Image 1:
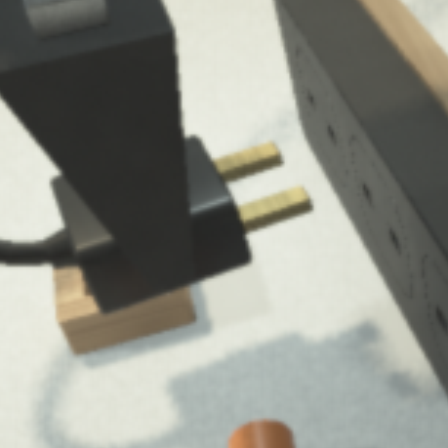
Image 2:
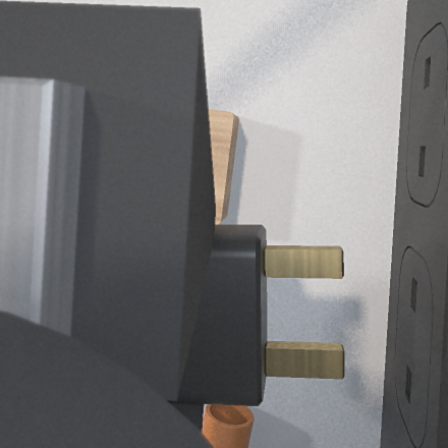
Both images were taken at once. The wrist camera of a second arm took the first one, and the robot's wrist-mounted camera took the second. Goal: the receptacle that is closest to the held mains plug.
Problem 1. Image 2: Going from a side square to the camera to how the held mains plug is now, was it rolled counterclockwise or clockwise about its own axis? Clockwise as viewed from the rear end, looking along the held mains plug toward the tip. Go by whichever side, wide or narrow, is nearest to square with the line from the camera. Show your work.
Across its tip, its midline runs from x=343, y=248 to x=344, y=375
Square to the camera, that would run from x=341, y=246 to x=346, y=381
So it's rolled about 19° clockwise
Answer: clockwise
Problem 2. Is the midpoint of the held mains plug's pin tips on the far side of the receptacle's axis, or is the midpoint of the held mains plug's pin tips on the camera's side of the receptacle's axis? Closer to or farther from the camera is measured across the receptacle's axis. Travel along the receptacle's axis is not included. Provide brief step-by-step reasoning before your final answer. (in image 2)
Image 2: tip at x=343, y=311, receptacle at x=411, y=339
Image 1: tip at x=293, y=174, receptacle at x=380, y=216
Let g be the gap along the axis, d the offset away from image 2's camera, and s the offset downward in image 2
s ≈ -4.6 mm
In image 2 it looks 14.2 mm out along the axis: 0.97 g + 0.22 d = 14.2
In image 1 it looks -16.5 mm across the axis (down is positive): 0.95 d + 0.32 s = -16.5
Solving: g = 18.2 mm, d = -15.8 mm
Answer: camera's side
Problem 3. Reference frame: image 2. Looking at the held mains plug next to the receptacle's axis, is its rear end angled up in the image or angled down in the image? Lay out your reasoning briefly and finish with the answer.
Tip at x=343, y=311
30 mm back along its center line: x=210, y=308
If it were straight, that would be at x=210, y=298
The difference has a component of 9.6 px down in the image
At about 4.63 px/mm, that's 9.6 / 4.63 = 2.1 mm
Its rear end leans asin(2.1 / 30) = 4° that way, so its tip points up in the image
Answer: down
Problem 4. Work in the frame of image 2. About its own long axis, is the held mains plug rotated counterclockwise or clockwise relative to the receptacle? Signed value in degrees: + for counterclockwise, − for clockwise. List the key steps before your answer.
Across its tip, its midline runs from x=343, y=248 to x=344, y=375
Matched to the receptacle, that would run from x=343, y=247 to x=344, y=375
So it's rolled about 2° clockwise
Answer: -2
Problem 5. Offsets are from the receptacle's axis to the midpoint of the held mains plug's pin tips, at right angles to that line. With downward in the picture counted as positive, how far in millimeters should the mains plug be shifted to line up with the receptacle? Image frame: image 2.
+4.6 mm
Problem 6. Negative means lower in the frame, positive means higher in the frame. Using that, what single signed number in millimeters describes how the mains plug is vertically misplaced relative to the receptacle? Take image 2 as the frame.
+4.6 mm
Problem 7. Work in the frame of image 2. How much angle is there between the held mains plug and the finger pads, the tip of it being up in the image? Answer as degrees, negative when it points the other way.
4
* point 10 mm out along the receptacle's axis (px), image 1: x=344, y=228
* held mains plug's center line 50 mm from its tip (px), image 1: x=92, y=240
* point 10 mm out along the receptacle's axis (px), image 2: x=369, y=335
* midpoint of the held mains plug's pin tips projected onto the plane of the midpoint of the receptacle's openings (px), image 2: x=427, y=319
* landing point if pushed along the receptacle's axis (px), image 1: x=361, y=155
